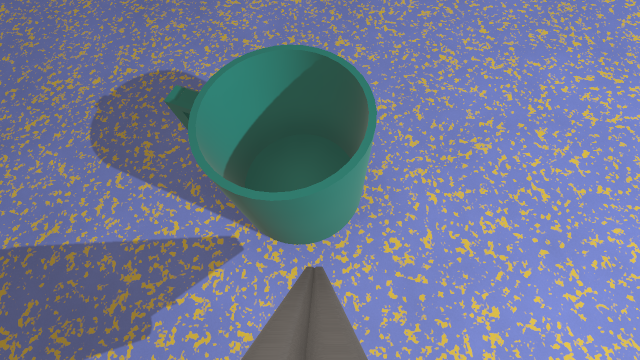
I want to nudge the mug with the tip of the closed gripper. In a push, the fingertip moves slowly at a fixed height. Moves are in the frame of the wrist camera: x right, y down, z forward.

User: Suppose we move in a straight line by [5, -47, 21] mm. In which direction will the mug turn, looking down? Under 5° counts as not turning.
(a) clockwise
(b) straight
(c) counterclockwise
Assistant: c

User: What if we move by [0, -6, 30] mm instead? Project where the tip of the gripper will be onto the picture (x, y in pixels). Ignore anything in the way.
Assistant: [315, 244]

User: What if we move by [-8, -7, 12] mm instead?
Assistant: [299, 250]

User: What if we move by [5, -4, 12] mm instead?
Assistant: [323, 256]

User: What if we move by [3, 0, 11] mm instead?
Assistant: [320, 264]

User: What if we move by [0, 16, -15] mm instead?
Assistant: [314, 319]

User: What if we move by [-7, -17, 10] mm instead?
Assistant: [301, 233]

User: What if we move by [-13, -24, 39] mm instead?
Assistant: [294, 213]
